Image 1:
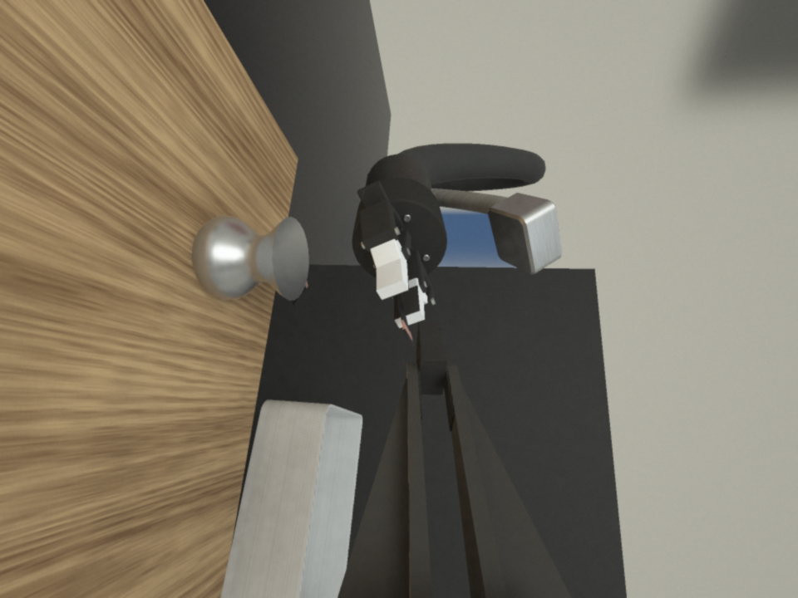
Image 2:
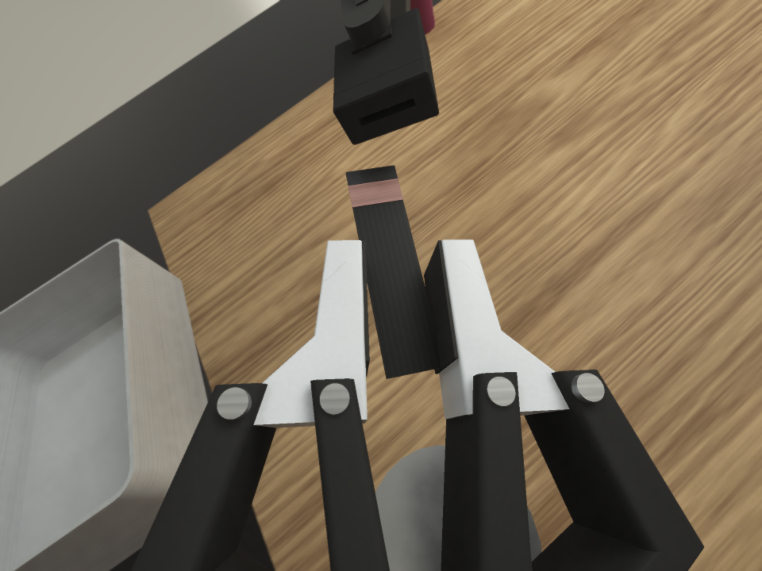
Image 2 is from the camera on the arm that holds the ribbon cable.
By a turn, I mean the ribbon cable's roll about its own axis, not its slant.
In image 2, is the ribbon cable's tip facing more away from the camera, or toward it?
away
